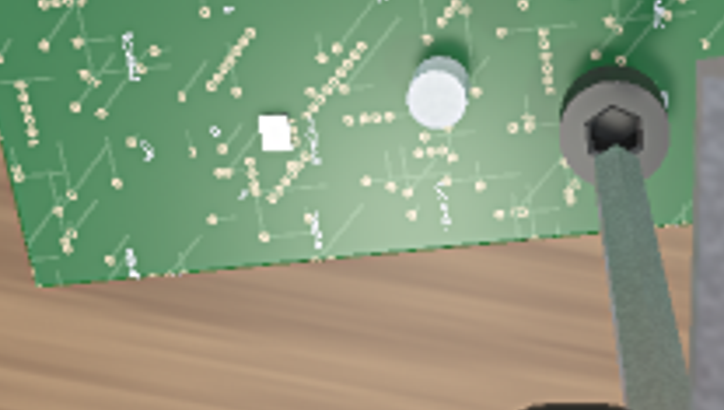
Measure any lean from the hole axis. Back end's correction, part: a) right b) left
b
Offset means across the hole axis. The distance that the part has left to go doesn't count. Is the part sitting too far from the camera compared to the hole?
No
